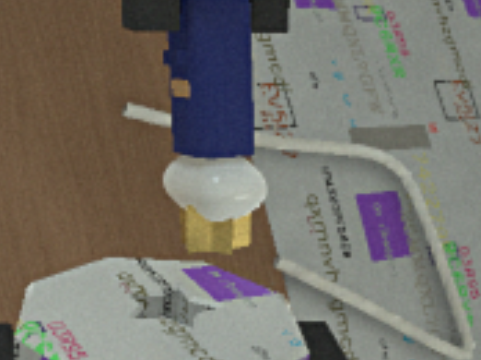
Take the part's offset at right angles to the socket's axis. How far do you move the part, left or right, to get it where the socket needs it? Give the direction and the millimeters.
7.0 mm left
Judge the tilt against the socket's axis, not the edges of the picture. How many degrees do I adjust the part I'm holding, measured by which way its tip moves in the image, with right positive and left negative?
-5°
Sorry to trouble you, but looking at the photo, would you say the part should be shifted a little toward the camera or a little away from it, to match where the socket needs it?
toward
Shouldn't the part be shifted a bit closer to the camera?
Yes
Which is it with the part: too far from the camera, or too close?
Too far from the camera, 25.7 mm.
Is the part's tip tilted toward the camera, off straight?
Yes.
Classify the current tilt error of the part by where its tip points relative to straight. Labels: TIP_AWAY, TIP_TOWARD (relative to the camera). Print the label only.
TIP_TOWARD
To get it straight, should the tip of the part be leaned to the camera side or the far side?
Lean it 7° to the far side.
